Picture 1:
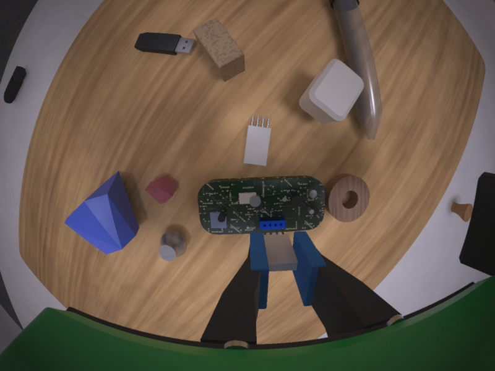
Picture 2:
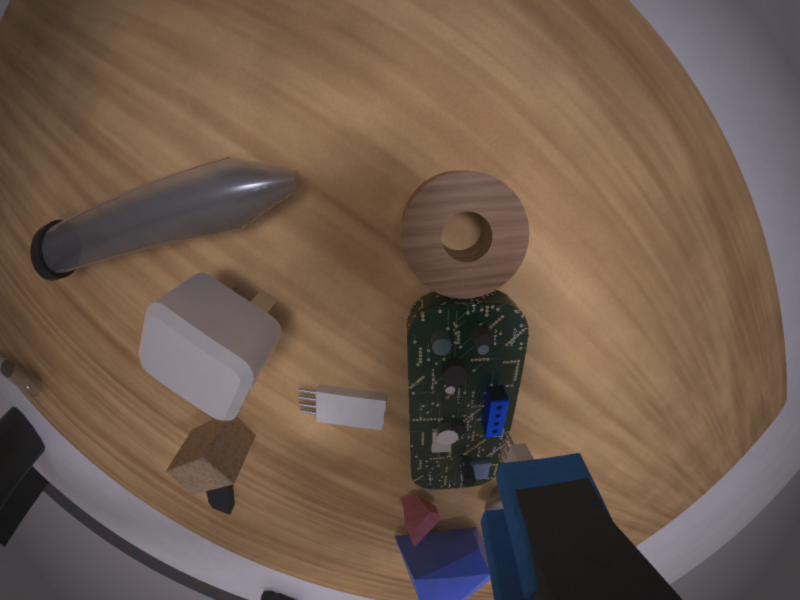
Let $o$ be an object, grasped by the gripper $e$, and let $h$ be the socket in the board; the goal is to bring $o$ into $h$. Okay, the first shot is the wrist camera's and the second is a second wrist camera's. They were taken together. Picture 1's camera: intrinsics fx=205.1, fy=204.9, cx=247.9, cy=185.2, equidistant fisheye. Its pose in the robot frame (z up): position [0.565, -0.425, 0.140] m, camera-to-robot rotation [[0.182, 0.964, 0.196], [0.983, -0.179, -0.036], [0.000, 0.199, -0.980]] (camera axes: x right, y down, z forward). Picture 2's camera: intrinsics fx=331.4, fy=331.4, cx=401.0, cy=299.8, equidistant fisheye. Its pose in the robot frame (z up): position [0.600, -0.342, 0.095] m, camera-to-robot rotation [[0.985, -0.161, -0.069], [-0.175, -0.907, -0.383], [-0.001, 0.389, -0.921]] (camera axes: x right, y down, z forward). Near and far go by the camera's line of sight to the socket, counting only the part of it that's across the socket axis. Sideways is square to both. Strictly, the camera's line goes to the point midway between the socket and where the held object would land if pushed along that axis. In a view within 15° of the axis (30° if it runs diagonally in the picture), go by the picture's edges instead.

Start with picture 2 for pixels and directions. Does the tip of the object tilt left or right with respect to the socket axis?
left
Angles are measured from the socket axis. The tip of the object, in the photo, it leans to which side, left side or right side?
left
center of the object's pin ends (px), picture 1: [273, 231]
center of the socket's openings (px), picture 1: [273, 225]
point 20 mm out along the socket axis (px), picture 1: [277, 239]
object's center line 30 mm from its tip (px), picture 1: [280, 264]
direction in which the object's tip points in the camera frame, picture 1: [-0.01, -0.32, 0.95]
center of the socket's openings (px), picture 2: [497, 420]
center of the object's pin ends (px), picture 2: [503, 444]
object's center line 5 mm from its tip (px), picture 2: [509, 456]
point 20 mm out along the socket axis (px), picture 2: [512, 468]
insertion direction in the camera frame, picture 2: [0.00, -0.39, 0.92]
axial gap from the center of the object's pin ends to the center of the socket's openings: 10 mm
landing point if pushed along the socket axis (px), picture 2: [496, 422]
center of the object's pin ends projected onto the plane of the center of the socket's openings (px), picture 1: [271, 224]
